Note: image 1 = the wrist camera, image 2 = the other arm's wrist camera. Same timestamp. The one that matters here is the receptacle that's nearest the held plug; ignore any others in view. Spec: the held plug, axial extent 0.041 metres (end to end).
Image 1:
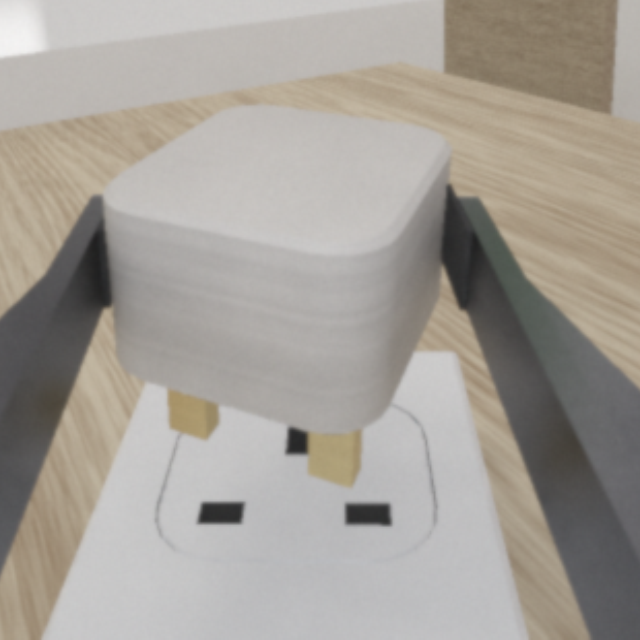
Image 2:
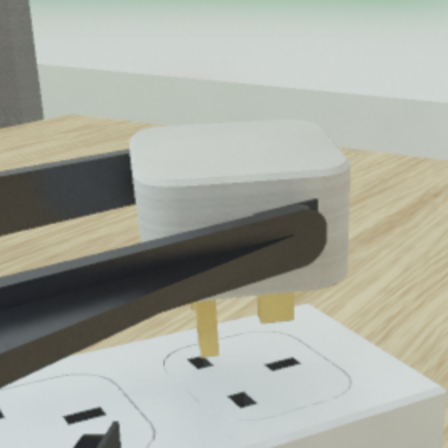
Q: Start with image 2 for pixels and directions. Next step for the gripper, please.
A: Swing the held plug's tail end 5° away from the viewer, pivoting on its leading end. Roll it 20° anticlockwise, as seen from its tail end. Move the held plug 3 mm to the right and 1 mm away from the viewer. Then slide it straight in.
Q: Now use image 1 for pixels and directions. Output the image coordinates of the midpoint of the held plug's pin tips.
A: (288, 409)
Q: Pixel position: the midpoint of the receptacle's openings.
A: (297, 469)
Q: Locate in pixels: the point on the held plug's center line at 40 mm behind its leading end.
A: (289, 168)
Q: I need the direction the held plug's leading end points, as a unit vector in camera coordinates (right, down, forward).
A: [0.00, 0.94, 0.34]
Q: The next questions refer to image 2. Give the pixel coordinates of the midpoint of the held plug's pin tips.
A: (244, 322)
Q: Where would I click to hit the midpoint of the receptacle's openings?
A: (255, 371)
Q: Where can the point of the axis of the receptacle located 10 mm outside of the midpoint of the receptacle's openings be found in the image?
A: (255, 333)
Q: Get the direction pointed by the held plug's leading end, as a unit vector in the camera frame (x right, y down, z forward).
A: [-0.01, 0.85, 0.53]
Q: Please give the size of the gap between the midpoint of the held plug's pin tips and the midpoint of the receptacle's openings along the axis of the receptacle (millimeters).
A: 13 mm
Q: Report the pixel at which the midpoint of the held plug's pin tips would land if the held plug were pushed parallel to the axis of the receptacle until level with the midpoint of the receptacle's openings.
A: (245, 372)
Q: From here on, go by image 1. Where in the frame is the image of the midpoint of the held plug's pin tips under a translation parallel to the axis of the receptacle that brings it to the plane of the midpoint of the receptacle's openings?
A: (293, 480)
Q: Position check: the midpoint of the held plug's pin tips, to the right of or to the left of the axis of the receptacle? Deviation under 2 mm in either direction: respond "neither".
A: neither
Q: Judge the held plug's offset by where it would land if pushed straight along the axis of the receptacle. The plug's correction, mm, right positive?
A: 1 mm
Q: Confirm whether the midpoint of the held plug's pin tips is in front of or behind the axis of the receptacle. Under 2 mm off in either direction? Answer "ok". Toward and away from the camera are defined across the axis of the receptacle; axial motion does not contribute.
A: in front
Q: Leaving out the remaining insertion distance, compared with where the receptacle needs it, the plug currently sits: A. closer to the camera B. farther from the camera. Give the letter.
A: A
